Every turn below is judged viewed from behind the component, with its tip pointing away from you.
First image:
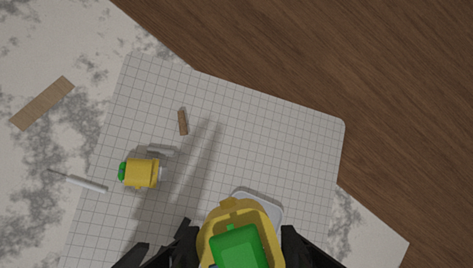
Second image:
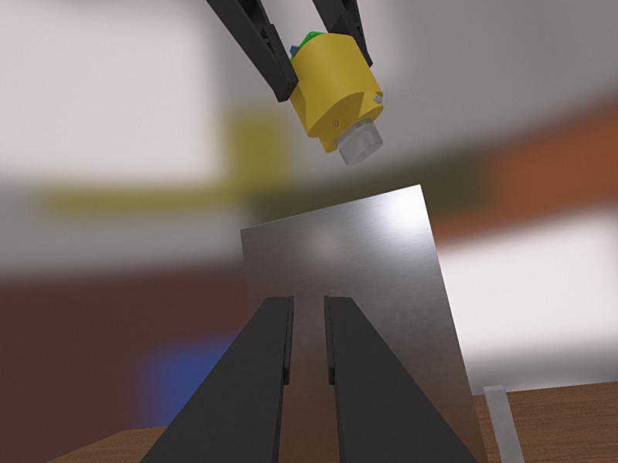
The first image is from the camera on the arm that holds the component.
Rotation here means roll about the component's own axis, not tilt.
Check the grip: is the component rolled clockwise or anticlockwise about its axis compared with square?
anticlockwise
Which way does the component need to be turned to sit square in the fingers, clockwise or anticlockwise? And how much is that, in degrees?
clockwise, 17.0°
